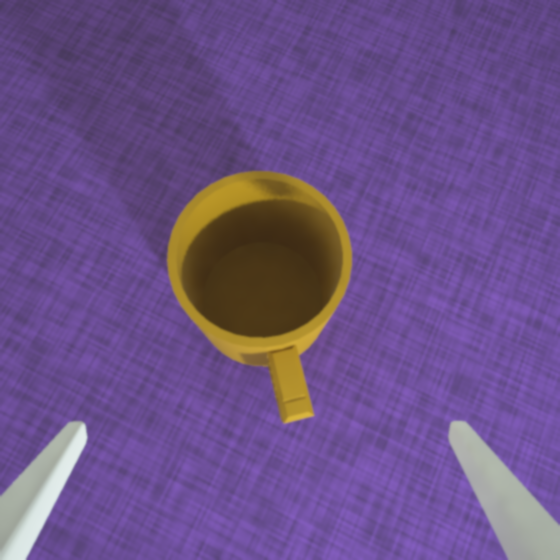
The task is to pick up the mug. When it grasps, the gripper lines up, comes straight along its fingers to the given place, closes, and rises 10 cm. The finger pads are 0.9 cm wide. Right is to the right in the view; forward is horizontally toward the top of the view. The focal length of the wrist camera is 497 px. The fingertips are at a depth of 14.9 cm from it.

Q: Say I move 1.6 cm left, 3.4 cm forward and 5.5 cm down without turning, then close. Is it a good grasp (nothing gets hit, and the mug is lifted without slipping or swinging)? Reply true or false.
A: true
